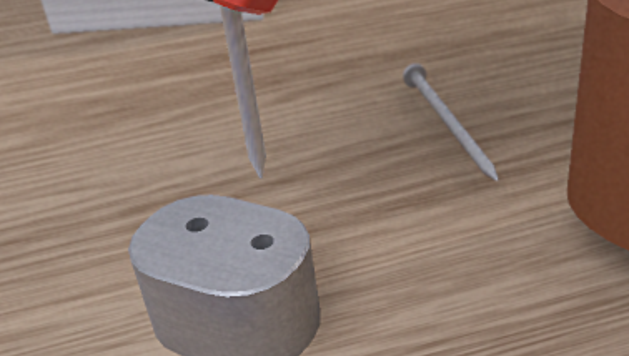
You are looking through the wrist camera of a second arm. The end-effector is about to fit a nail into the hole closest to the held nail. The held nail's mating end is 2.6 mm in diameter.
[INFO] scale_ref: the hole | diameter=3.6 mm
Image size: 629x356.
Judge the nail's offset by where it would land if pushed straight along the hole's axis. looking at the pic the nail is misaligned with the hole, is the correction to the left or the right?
to the left
